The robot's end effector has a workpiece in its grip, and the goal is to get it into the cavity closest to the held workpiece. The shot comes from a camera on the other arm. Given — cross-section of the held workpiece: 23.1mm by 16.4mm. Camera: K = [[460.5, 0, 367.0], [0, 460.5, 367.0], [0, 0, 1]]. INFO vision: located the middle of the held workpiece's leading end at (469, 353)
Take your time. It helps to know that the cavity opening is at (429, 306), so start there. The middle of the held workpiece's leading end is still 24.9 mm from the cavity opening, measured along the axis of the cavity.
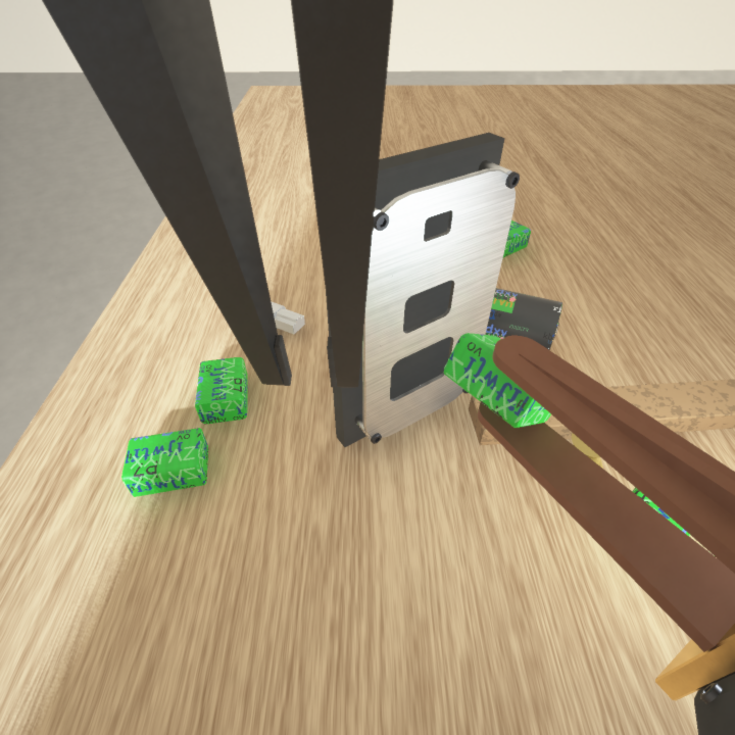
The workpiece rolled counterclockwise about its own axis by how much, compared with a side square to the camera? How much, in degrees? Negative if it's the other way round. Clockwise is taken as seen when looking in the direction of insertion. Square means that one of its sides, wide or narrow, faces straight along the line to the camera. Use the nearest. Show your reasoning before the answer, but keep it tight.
Across its leading end, its midline runs from (460, 372) to (479, 335)
Square to the camera, that would run from (456, 371) to (482, 336)
So it's rolled about 17° counterclockwise
Final answer: 17

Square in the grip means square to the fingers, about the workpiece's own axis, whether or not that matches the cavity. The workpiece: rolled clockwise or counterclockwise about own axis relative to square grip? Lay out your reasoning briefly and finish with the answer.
Across its leading end, its midline runs from (460, 372) to (479, 335)
Square in the fingers, that would run from (466, 369) to (472, 337)
So it's rolled about 29° clockwise
Final answer: Clockwise

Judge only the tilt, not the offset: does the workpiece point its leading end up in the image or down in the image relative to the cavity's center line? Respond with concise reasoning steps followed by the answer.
Leading end at (469, 353)
20 mm back along its center line: (514, 385)
If it were straight, that would be at (512, 388)
The difference has a component of 3.9 px up in the image
At about 3.13 px/mm, that's 3.9 / 3.13 = 1.2 mm
Its tail end leans asin(1.2 / 20) = 3° that way, so its leading end points down in the image
Final answer: Down

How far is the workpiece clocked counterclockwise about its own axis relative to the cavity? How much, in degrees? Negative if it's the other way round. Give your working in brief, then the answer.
Across its leading end, its midline runs from (460, 372) to (479, 335)
Matched to the cavity, that would run from (466, 369) to (472, 337)
So it's rolled about 29° clockwise
Final answer: -29

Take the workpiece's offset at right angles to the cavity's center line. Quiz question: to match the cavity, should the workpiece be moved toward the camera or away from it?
Toward it

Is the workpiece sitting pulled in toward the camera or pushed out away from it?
Pushed out away from the camera, 2.0 mm.

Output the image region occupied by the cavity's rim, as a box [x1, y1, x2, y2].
[402, 277, 455, 335]

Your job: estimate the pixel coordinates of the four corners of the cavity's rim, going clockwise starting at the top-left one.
(405, 298), (455, 277), (449, 314), (402, 335)

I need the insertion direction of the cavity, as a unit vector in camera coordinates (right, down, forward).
[-0.56, -0.57, 0.60]

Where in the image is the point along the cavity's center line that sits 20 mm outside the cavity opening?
(465, 335)

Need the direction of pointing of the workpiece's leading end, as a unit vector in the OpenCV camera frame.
[-0.60, -0.52, 0.60]

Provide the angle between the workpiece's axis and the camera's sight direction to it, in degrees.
62°

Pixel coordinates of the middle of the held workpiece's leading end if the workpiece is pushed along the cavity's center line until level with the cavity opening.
(424, 317)

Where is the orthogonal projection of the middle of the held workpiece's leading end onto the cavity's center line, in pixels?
(475, 342)
